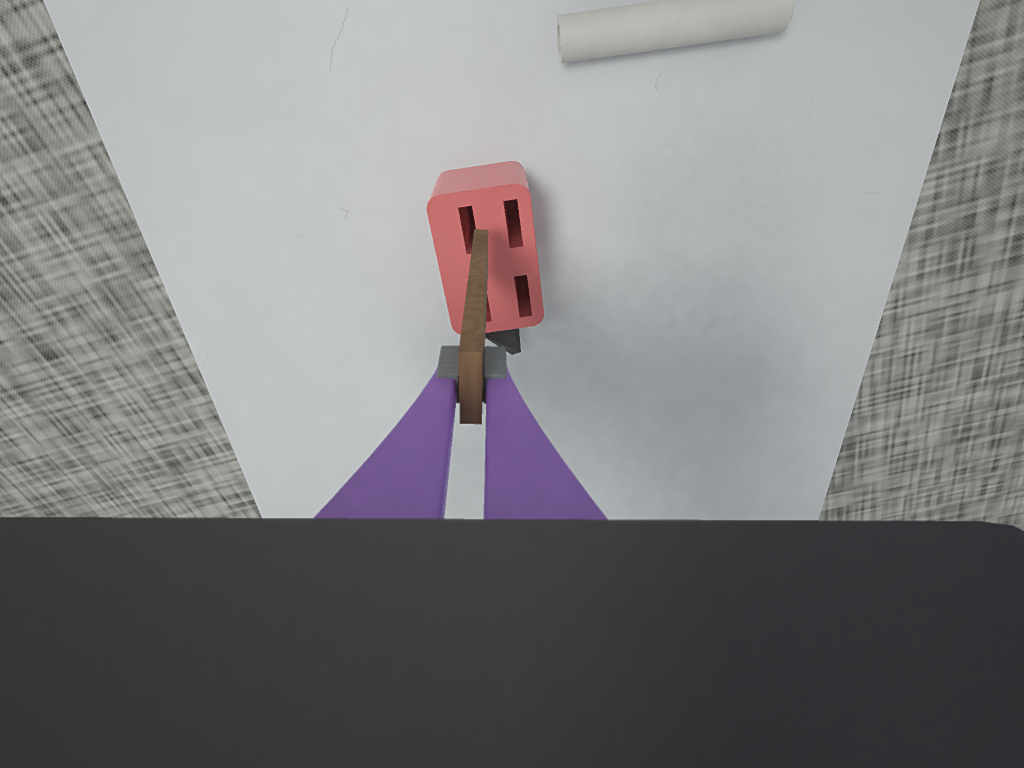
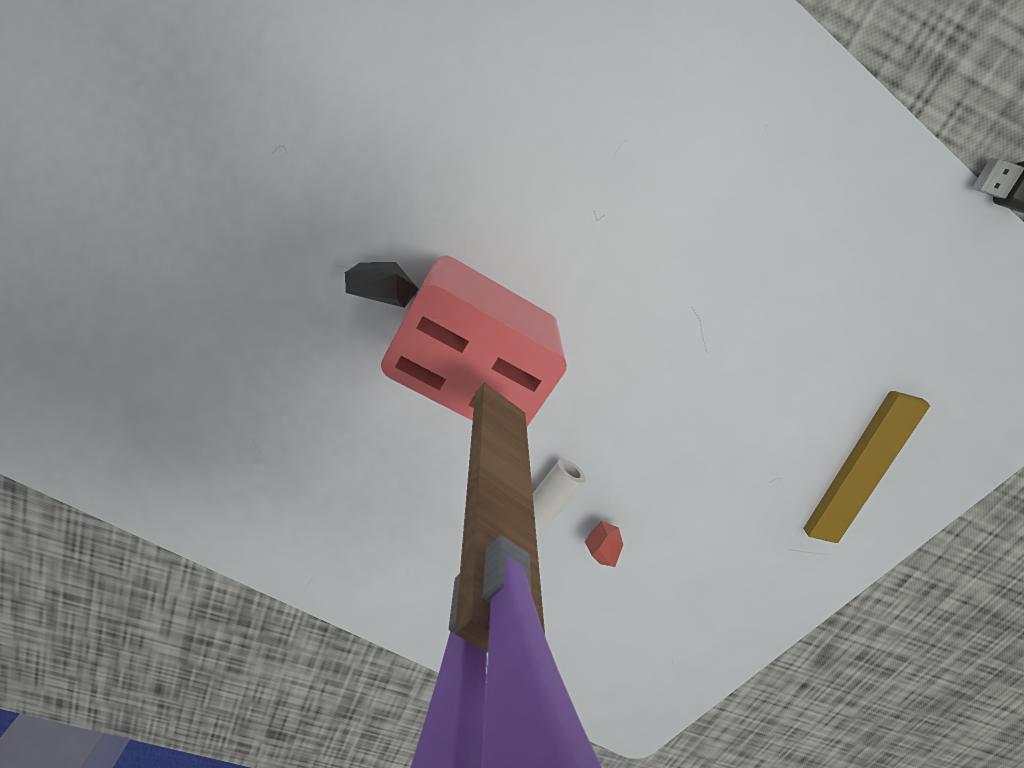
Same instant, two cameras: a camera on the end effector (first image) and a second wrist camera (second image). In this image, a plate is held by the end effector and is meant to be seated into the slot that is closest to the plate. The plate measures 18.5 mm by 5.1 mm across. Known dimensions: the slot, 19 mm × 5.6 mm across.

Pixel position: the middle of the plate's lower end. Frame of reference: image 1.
[481, 253]

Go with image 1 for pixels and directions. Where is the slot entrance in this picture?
[469, 230]

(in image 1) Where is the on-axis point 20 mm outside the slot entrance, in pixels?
[467, 246]

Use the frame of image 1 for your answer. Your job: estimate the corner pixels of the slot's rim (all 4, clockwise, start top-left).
[457, 207], [472, 205], [480, 252], [466, 254]

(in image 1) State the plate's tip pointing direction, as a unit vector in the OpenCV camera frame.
[-0.02, -0.51, 0.86]

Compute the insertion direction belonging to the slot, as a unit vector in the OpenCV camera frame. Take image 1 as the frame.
[-0.03, -0.53, 0.85]

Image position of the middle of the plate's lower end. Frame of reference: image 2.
[500, 402]

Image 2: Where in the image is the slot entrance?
[516, 374]

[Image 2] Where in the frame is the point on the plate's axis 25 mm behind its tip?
[500, 440]

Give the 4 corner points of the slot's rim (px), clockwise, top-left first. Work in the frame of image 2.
[498, 357], [542, 380], [534, 392], [490, 368]

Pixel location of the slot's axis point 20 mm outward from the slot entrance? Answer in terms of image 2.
[517, 399]

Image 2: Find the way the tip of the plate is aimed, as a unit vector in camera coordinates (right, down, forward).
[-0.02, -0.44, 0.90]

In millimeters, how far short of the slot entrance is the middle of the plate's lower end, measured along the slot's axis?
19 mm

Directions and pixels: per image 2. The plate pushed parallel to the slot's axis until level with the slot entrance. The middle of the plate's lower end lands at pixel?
[501, 379]

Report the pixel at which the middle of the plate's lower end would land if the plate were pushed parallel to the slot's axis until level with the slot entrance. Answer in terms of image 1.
[482, 238]

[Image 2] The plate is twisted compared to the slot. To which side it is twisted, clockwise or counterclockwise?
Clockwise

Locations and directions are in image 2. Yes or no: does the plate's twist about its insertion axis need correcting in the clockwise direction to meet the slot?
No

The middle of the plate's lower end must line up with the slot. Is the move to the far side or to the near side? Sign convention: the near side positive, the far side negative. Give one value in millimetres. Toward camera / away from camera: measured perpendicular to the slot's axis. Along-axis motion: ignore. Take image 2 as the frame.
2

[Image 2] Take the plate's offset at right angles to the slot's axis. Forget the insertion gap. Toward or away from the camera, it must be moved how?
Toward the camera

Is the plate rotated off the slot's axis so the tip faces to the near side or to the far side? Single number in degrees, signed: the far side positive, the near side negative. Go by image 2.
-0.7

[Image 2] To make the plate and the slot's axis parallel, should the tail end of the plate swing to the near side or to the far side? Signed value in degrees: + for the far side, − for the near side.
-0.7
